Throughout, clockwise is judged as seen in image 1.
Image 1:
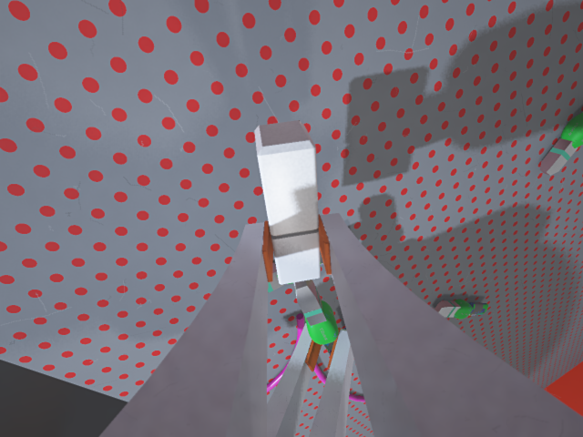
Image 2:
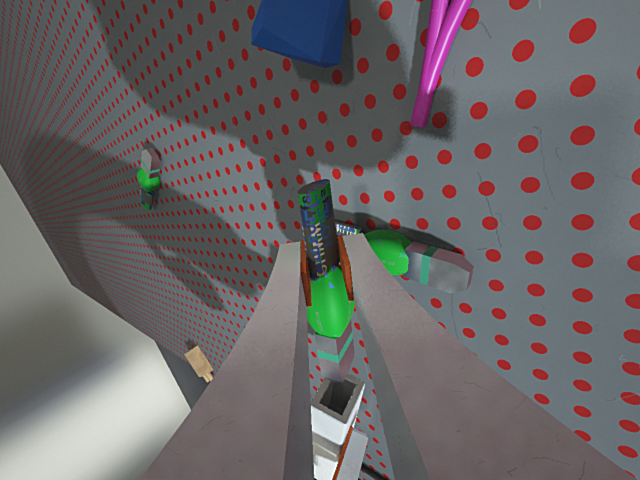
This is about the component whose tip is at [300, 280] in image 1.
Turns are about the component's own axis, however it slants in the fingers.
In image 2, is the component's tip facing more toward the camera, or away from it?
away
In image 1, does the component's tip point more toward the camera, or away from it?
toward
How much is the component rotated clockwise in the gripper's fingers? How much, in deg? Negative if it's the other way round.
-29.8
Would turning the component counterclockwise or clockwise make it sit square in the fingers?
clockwise
